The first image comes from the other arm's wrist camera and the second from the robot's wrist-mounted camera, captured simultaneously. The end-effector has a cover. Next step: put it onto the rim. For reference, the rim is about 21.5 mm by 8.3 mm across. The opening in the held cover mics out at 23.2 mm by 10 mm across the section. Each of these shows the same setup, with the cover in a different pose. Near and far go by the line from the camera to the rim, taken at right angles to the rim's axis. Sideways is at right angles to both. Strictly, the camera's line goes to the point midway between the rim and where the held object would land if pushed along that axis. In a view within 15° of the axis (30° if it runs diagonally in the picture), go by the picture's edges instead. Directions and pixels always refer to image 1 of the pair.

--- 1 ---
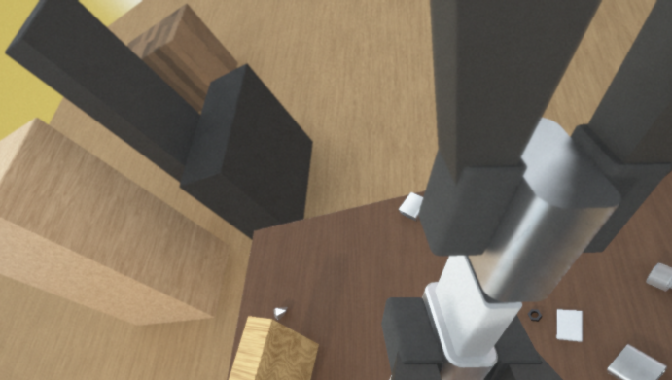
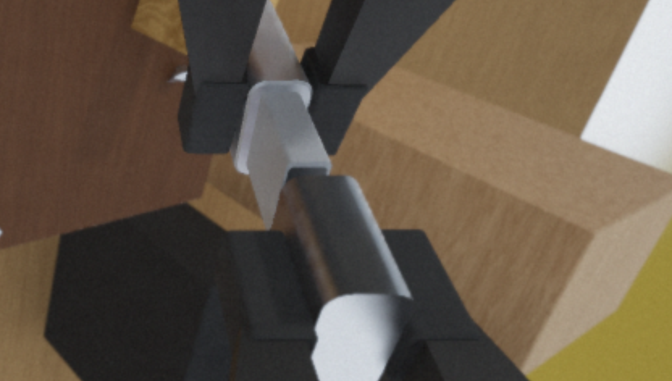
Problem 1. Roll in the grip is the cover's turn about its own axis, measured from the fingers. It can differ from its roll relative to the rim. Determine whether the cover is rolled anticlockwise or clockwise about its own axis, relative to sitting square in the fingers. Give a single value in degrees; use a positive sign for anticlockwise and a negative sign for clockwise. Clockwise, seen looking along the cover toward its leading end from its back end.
0.0

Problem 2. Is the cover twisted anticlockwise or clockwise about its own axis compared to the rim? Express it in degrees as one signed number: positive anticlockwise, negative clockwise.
0.0

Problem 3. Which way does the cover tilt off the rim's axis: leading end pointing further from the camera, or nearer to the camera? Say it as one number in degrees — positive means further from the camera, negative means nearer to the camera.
0.0
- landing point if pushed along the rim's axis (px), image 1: [487, 269]

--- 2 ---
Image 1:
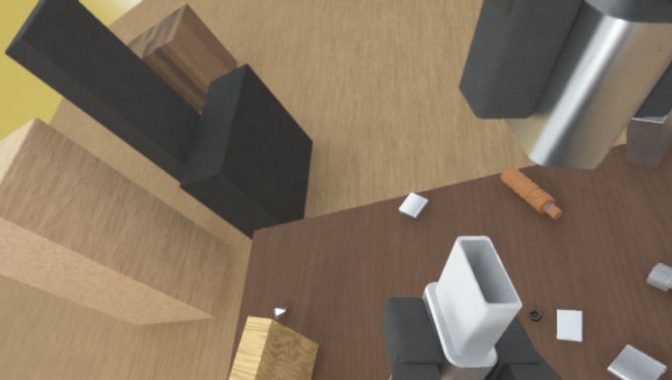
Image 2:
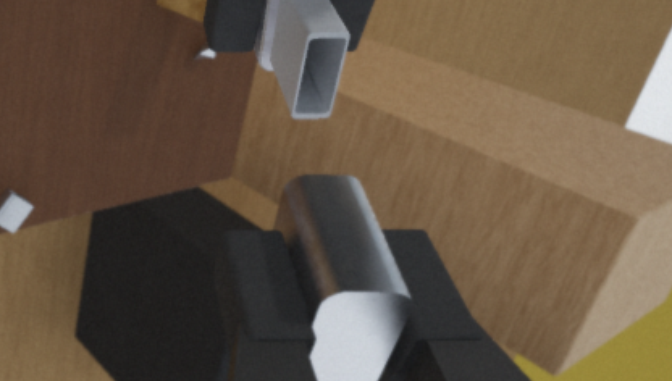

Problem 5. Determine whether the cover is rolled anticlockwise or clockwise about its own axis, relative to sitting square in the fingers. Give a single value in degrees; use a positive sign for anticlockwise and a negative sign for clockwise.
0.0

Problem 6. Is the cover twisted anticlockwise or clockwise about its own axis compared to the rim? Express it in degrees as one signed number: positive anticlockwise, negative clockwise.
-2.3
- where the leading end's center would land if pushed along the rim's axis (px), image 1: [493, 225]

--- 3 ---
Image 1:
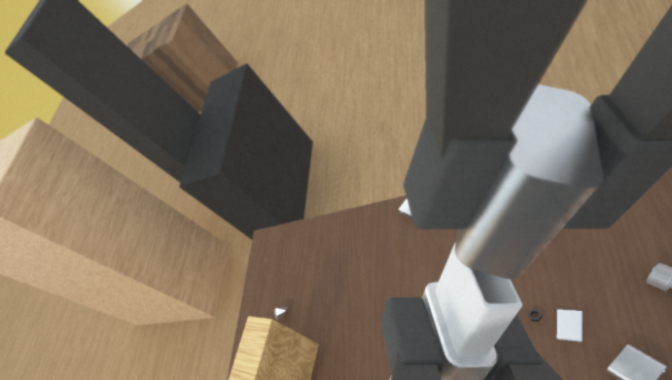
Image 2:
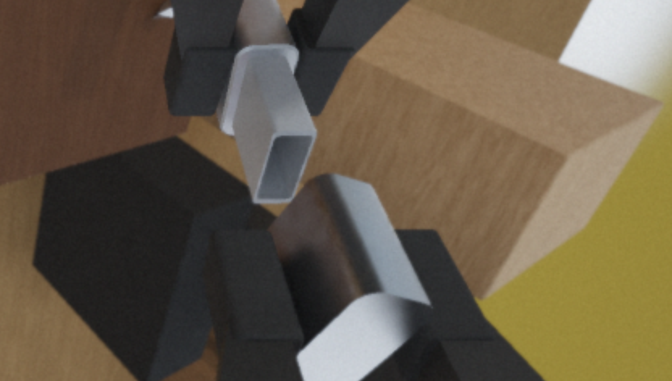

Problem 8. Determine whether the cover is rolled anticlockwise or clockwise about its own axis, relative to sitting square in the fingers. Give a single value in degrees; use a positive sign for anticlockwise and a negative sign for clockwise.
-21.0

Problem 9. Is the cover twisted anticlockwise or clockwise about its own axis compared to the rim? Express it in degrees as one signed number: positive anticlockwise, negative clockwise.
-21.0

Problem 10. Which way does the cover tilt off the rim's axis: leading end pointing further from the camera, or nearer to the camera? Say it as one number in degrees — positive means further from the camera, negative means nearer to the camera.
3.7
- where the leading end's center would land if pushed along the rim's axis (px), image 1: [473, 259]

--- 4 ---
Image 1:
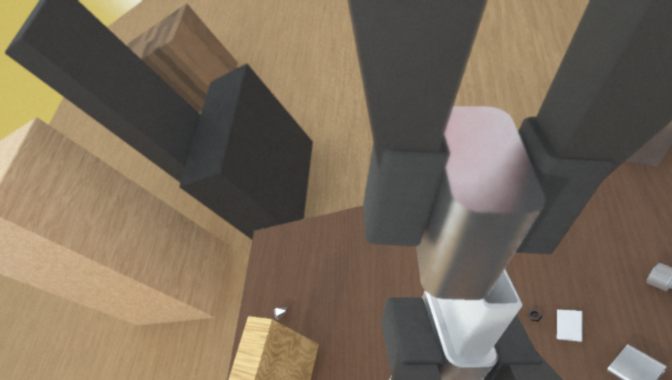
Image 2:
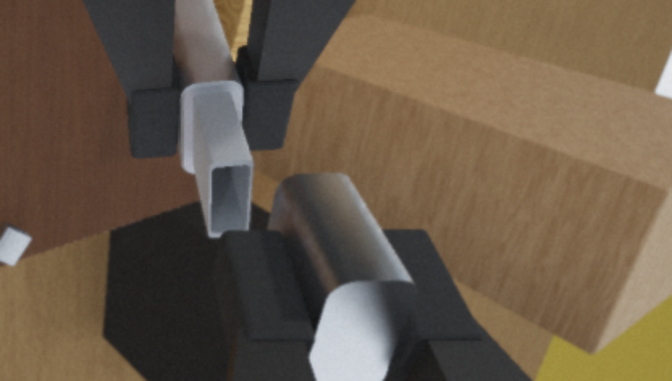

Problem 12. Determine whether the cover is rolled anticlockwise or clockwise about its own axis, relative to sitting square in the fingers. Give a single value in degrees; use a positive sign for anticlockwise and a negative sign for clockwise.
0.1

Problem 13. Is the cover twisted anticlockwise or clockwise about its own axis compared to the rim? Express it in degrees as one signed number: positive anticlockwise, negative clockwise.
-6.5

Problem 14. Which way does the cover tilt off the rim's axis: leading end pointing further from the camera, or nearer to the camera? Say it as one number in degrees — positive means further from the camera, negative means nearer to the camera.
5.6
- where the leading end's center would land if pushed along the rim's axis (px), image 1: [437, 271]

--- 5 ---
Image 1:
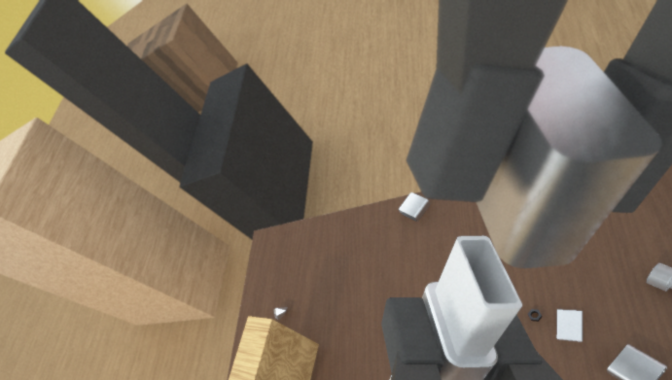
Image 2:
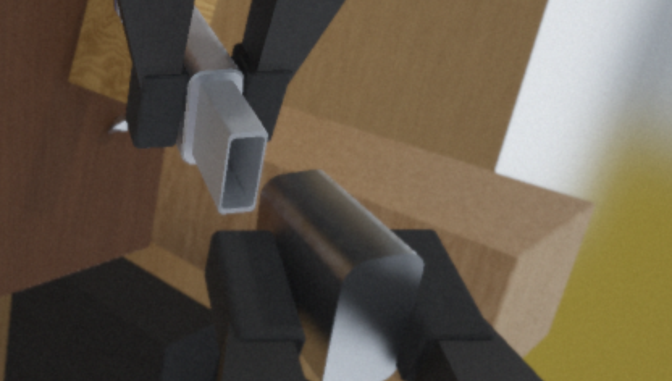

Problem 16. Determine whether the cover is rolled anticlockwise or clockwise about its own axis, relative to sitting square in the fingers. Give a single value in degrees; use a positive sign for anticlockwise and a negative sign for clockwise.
1.3

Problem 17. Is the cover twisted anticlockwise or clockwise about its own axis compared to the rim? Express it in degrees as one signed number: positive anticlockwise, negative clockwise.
-0.1

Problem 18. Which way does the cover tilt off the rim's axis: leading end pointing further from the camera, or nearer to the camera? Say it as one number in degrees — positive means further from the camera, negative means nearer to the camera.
9.0
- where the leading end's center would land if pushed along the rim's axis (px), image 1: [481, 273]

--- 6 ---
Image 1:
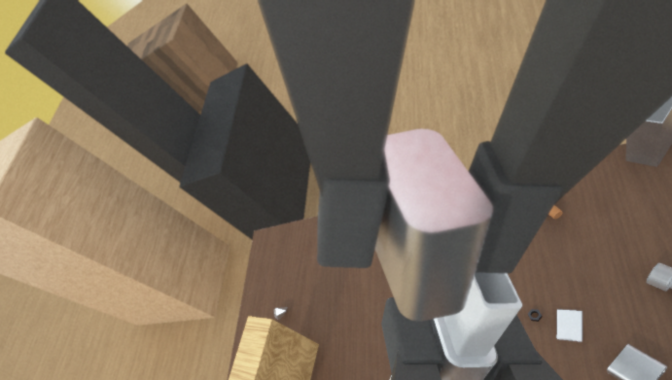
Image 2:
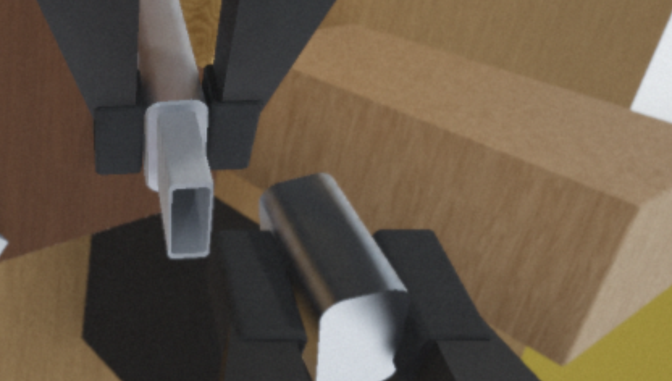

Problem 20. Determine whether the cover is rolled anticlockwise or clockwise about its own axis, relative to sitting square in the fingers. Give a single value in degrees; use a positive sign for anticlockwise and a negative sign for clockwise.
11.1

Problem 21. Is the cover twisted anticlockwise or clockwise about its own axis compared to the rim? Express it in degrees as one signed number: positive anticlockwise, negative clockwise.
6.4

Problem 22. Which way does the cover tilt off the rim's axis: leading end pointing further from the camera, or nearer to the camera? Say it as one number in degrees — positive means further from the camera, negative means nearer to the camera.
4.5
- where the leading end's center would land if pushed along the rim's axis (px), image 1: [409, 280]
